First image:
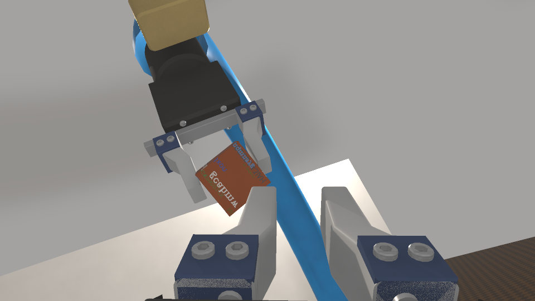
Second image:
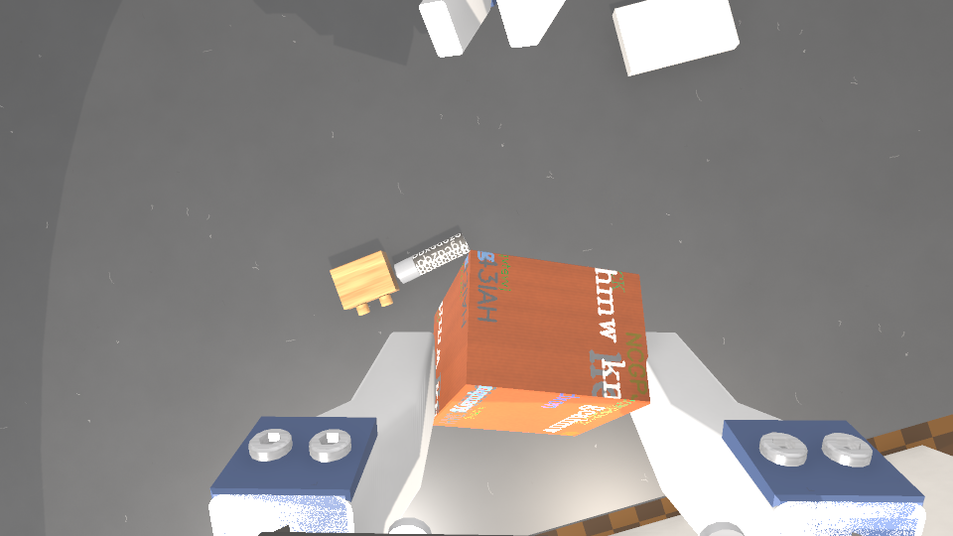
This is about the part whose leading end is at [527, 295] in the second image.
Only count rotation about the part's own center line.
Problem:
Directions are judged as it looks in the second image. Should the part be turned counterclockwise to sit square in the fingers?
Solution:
yes
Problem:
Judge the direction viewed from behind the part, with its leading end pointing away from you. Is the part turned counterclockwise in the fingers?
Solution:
no
